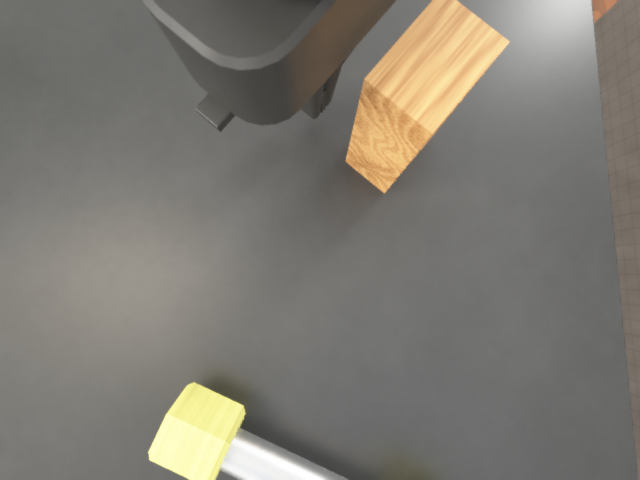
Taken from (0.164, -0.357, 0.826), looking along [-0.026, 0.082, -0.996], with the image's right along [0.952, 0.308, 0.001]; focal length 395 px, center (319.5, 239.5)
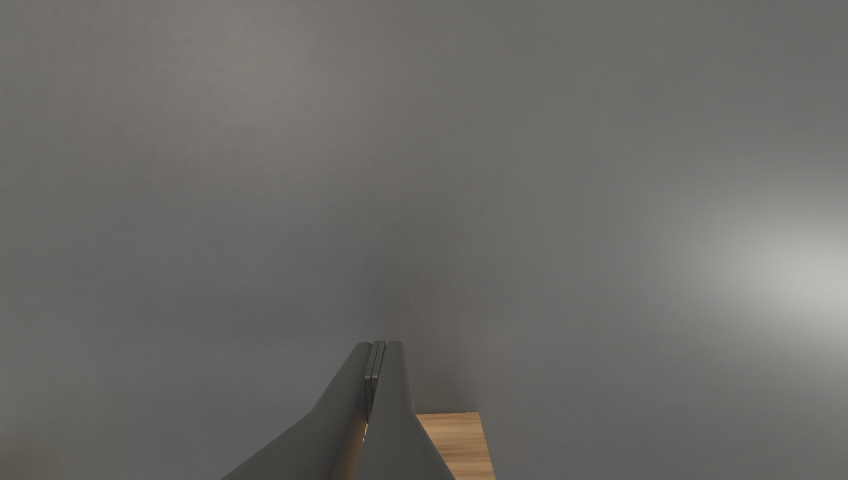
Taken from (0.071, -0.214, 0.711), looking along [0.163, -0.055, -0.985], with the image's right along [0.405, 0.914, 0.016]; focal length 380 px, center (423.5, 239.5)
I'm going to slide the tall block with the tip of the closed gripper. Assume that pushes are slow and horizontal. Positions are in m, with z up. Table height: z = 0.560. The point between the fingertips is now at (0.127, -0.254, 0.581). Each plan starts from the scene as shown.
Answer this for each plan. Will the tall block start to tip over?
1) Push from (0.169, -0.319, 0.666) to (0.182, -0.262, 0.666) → Yes.
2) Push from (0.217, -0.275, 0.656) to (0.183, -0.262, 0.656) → Yes.
